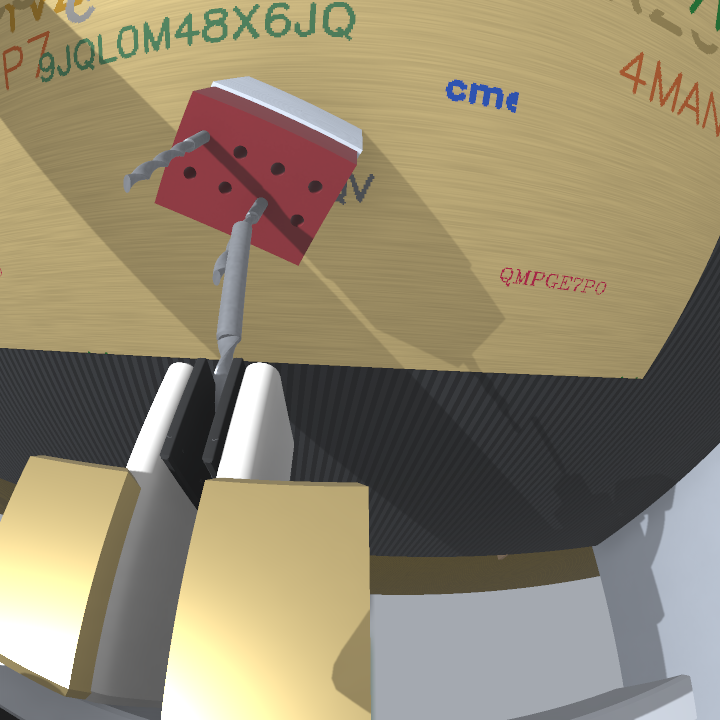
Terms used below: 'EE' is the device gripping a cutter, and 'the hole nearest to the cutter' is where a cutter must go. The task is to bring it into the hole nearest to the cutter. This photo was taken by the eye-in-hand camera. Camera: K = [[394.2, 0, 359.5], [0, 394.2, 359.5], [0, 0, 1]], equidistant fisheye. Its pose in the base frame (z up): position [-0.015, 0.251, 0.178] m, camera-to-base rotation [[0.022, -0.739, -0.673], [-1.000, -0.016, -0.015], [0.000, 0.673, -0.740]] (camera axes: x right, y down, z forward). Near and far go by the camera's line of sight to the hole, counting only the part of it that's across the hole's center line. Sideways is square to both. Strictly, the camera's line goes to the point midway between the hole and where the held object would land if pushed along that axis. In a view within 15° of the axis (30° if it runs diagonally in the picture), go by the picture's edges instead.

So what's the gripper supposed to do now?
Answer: Tilt the cutter's tail end 15° to the left and 9° toward the viewer, pivoting on its leading end. Shift the cutter 1 mm to the left. Then slide it straight in.
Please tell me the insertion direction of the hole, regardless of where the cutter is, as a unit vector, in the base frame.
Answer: [0.00, 0.00, -1.00]
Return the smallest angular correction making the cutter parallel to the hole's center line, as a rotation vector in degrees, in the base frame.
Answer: [-7, 16, 0]
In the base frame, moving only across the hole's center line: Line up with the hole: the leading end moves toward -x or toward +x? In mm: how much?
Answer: 0 mm
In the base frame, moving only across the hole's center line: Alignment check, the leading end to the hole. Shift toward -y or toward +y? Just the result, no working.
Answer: +y
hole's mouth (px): (277, 169)
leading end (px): (242, 227)
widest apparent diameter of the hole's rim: 14 px
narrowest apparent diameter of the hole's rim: 14 px
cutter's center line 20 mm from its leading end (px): (232, 305)
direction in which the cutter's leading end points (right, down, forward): [-0.11, -0.85, 0.52]
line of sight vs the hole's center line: 18°
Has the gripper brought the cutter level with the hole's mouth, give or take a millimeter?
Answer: no
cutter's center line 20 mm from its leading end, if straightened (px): (211, 279)
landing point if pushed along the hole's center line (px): (280, 170)
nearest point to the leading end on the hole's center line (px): (237, 226)
